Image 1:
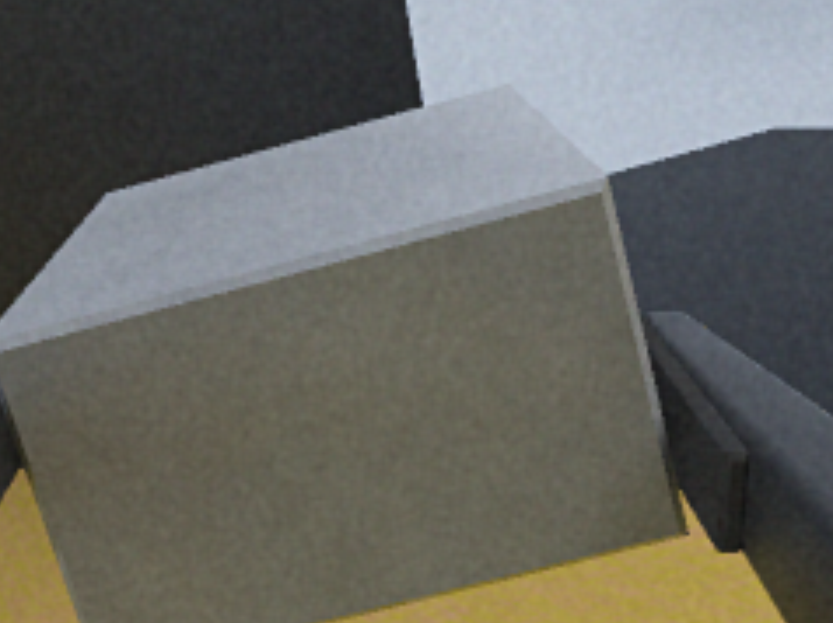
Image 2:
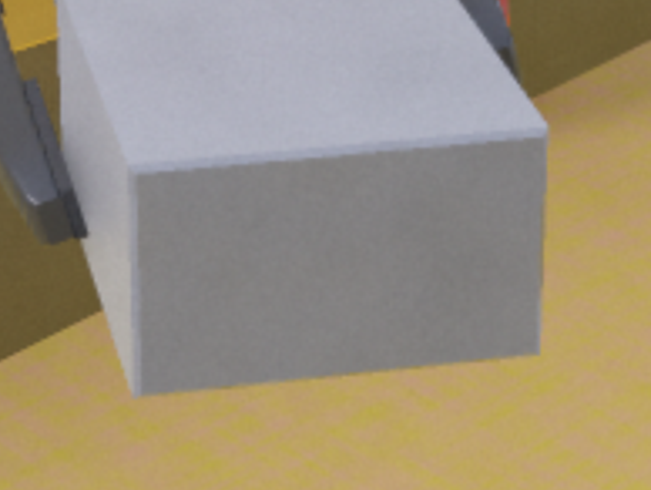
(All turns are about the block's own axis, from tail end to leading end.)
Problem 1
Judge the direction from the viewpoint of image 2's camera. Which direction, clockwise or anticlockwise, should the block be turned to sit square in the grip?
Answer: Anticlockwise
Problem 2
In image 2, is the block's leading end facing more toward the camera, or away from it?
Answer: Toward
